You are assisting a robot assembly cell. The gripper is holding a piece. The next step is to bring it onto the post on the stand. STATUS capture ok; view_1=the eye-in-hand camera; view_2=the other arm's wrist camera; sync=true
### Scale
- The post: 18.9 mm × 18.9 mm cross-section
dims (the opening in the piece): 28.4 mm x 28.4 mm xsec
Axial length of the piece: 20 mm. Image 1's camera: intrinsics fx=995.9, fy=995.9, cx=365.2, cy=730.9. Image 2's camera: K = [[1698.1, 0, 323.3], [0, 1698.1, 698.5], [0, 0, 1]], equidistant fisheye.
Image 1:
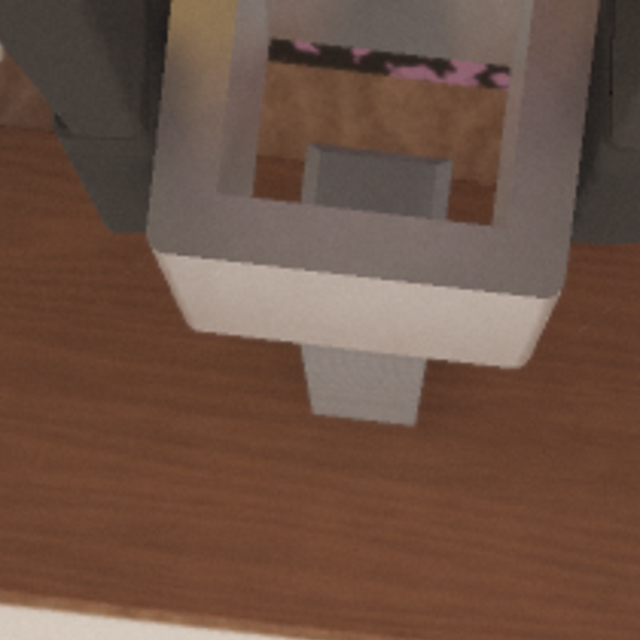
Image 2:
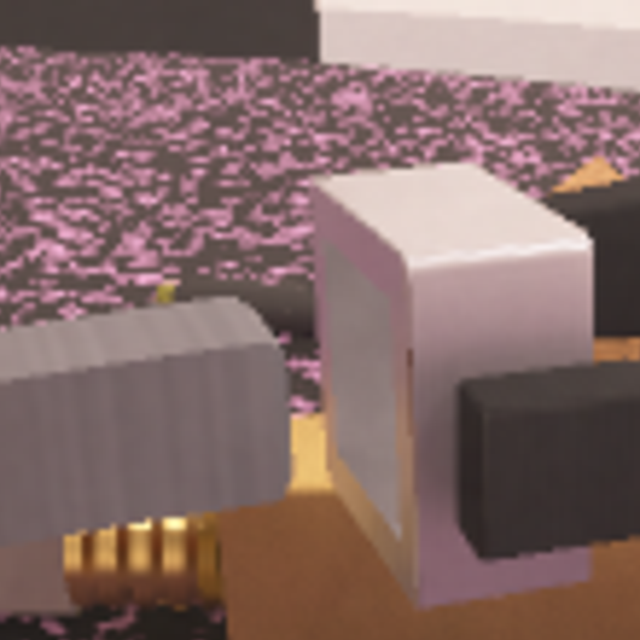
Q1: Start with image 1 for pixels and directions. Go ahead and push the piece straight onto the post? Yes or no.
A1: Yes. It's lined up and straight, so slide it straight on.

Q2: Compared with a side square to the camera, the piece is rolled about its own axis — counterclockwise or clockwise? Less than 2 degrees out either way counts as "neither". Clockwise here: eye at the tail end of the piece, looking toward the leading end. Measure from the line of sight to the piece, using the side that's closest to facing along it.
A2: clockwise

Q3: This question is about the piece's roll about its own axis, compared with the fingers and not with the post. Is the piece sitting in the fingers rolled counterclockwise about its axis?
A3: no
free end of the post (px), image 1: x=371, y=217
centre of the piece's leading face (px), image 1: x=376, y=174
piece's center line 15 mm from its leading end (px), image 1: x=377, y=97
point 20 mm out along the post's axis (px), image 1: x=373, y=125
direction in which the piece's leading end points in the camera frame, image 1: [0.00, -0.03, 1.00]
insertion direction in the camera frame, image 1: [0.00, -0.03, 1.00]
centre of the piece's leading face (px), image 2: x=360, y=382
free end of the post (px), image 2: x=274, y=392
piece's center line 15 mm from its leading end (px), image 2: x=483, y=366
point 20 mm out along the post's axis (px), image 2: x=440, y=370
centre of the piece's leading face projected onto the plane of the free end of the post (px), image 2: x=275, y=394
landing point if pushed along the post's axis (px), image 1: x=375, y=217
